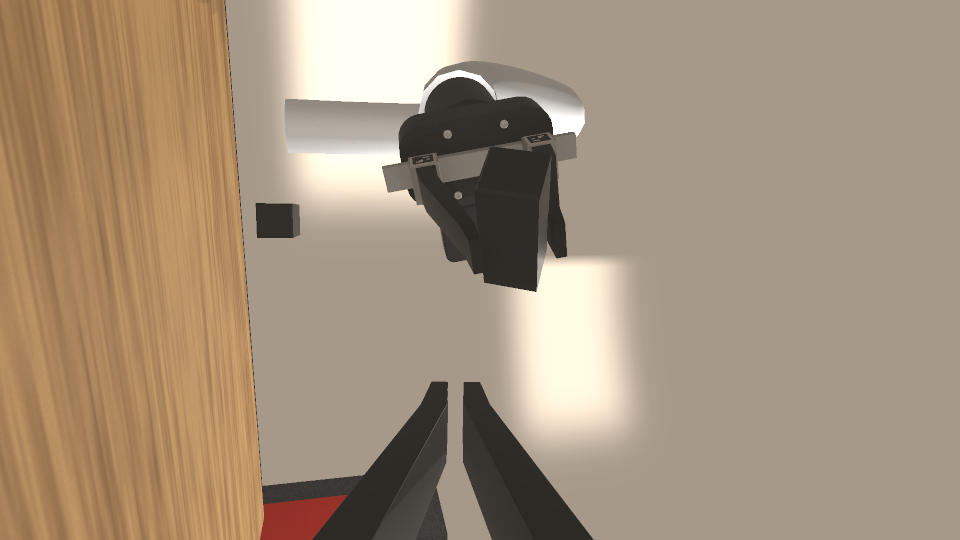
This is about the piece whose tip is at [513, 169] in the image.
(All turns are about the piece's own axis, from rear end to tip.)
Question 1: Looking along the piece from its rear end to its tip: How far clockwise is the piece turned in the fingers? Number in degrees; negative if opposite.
-25
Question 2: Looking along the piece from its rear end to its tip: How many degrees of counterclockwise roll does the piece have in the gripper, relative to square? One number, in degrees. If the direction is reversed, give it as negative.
25
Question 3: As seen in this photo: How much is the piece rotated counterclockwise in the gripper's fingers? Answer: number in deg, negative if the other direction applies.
-25
